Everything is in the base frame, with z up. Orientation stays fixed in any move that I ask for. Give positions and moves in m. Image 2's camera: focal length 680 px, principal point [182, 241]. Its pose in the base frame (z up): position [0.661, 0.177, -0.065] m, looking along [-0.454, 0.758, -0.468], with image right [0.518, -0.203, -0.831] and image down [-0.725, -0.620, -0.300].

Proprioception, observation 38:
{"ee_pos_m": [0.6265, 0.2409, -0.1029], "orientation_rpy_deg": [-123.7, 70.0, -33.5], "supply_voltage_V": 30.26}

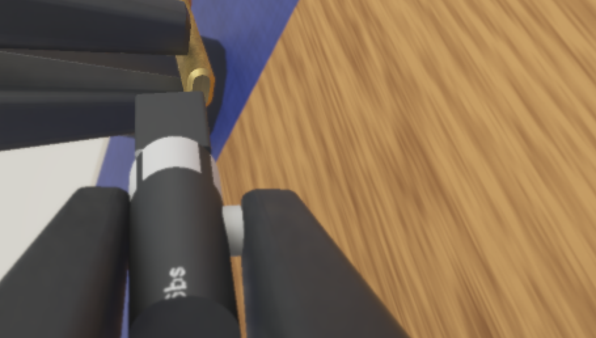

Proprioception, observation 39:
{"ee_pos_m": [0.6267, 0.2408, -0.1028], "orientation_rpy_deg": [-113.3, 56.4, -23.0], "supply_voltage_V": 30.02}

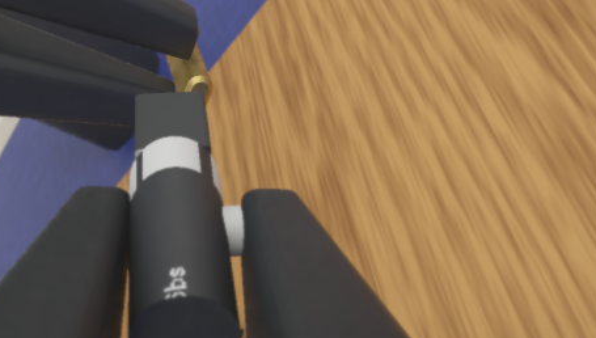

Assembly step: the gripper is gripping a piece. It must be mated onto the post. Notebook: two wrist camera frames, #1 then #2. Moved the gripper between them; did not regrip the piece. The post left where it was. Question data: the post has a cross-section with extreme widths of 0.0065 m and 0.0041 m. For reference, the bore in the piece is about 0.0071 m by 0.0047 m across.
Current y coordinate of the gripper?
0.2408
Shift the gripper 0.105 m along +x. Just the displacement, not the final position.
[0.1050, 0.0000, 0.0000]
